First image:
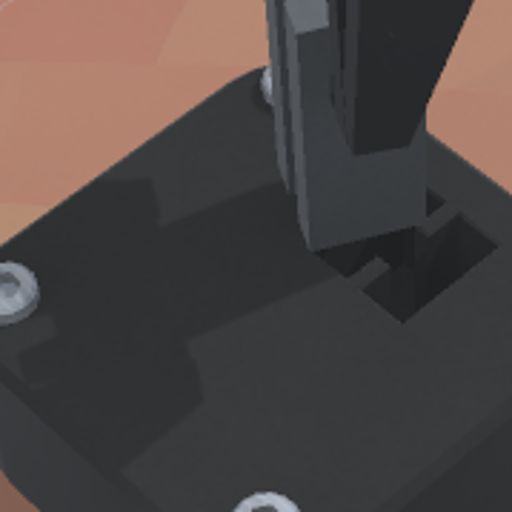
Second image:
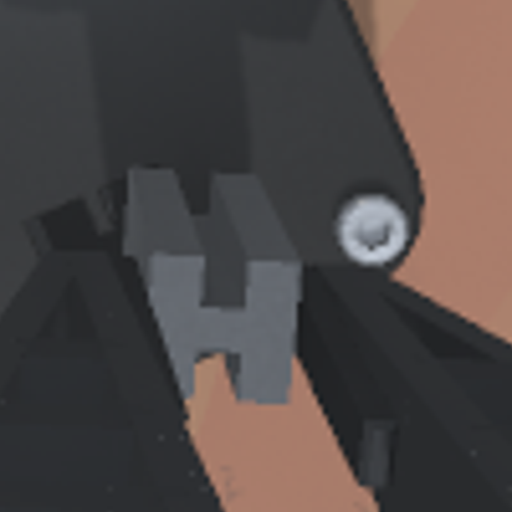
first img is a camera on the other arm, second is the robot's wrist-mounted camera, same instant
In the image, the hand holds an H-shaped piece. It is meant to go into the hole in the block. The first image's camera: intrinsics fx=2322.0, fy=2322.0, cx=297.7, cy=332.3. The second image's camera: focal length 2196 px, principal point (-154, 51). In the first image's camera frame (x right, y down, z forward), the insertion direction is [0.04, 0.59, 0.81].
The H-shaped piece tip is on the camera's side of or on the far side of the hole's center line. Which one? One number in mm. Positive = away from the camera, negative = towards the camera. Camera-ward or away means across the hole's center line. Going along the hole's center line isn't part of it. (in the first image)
4.2
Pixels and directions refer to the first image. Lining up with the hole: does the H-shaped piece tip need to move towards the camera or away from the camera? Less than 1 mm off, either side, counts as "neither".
Towards
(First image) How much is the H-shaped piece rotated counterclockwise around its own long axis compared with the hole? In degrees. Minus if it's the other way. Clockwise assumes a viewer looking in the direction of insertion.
-27
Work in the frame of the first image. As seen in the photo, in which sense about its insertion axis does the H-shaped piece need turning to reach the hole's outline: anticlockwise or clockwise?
anticlockwise
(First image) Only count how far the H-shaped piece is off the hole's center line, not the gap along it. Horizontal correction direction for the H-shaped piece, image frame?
right
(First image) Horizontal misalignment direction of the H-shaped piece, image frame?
left
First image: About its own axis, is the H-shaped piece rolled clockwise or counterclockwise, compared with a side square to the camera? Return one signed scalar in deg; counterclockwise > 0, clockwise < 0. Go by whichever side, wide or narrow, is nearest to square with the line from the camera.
15
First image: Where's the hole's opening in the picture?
(402, 244)
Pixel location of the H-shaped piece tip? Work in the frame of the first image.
(350, 193)
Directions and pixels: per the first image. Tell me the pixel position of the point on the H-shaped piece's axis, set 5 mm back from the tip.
(349, 155)
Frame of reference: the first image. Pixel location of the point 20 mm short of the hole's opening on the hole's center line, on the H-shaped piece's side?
(401, 86)
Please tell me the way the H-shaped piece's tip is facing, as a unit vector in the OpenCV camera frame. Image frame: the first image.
[0.04, 0.59, 0.81]
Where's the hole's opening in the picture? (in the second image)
(119, 257)
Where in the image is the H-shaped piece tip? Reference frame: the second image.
(187, 232)
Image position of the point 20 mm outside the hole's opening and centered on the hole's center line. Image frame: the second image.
(134, 330)
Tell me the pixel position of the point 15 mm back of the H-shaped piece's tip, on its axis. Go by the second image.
(205, 283)
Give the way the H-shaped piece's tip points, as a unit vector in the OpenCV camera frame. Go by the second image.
[0.07, -0.17, 0.98]
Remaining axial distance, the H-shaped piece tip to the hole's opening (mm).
2.0 mm
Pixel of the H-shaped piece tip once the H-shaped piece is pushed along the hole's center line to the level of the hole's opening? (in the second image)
(185, 226)
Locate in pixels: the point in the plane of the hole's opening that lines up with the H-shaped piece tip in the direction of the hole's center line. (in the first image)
(351, 208)
